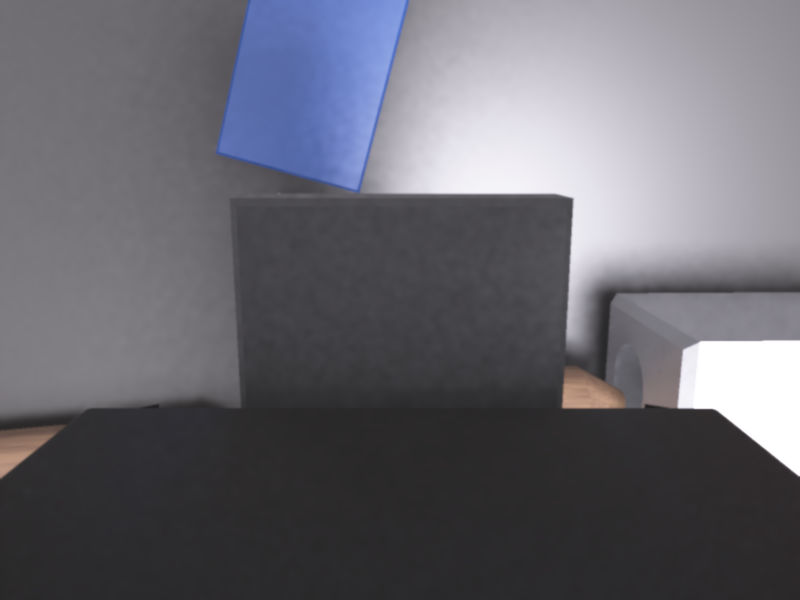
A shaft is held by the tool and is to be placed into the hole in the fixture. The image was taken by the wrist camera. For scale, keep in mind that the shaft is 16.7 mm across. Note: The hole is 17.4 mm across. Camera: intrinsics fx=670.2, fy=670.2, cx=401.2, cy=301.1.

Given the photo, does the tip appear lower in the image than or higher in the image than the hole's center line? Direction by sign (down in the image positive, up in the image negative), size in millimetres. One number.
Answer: 4.5
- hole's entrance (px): (627, 383)
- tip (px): (620, 404)
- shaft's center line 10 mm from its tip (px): (575, 403)
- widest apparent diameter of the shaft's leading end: 29 px
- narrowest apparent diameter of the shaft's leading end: 11 px
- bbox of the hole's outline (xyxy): [614, 344, 643, 423]
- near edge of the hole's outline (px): (642, 382)
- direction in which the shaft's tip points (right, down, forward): [1.00, 0.02, 0.05]
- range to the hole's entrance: 15.7 cm
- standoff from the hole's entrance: 1.3 mm
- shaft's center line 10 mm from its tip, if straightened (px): (575, 404)
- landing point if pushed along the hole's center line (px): (625, 404)
